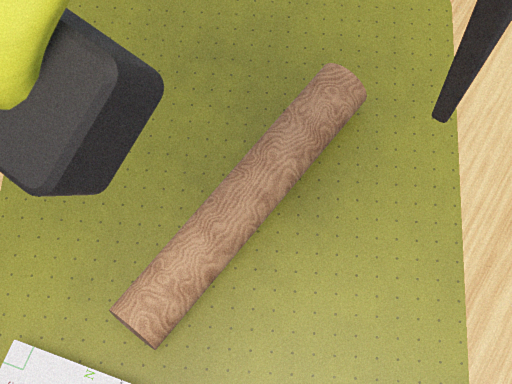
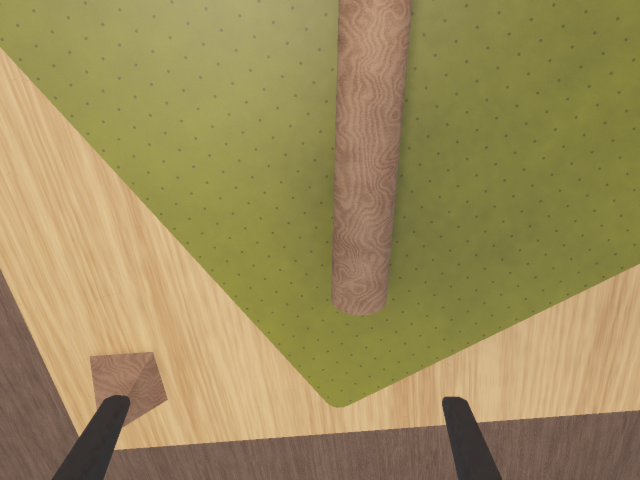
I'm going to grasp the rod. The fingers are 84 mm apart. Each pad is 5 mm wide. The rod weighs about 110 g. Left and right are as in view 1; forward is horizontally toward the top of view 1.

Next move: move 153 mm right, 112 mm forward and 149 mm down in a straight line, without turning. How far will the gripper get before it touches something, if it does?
All the way
